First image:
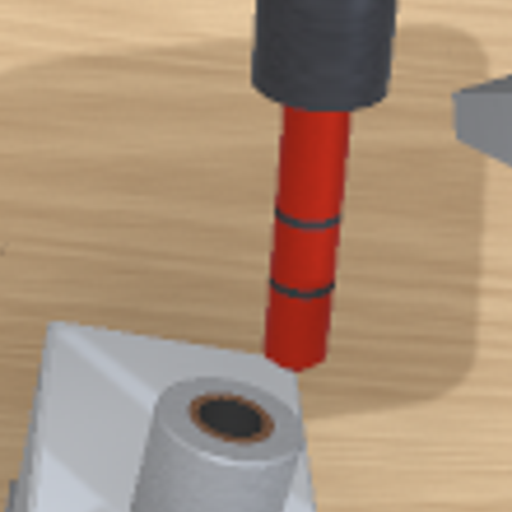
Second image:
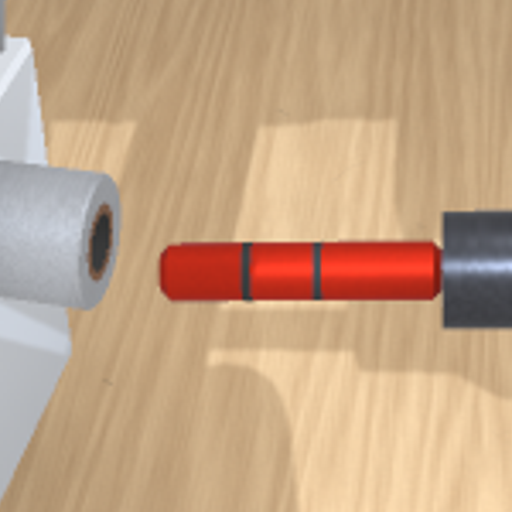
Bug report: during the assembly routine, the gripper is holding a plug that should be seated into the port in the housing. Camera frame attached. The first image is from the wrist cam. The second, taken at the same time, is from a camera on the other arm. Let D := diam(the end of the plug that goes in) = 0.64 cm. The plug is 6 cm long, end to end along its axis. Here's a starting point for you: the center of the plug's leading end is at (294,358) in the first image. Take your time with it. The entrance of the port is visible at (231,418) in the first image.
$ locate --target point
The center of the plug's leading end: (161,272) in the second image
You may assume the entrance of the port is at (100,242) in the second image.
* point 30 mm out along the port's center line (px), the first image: (300,153)
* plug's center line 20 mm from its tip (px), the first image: (311,180)
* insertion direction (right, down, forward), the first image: [-0.19, 0.89, 0.42]
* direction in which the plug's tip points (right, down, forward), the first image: [-0.03, 0.88, 0.48]
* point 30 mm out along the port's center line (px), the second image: (364,278)
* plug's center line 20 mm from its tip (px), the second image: (346,271)
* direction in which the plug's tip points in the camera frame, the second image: [-0.98, 0.00, 0.20]
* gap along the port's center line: 8.6 mm
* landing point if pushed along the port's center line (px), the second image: (87,261)
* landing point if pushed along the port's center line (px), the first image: (274,429)

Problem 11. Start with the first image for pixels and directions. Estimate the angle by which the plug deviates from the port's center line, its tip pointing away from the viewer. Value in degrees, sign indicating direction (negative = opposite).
5

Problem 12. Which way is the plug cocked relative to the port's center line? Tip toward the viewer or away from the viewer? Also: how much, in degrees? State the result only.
5 degrees away

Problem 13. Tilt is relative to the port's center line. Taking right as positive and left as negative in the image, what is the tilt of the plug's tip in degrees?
8°

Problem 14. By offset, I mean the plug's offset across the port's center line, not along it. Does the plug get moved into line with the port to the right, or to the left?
left

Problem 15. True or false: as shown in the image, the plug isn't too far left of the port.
True
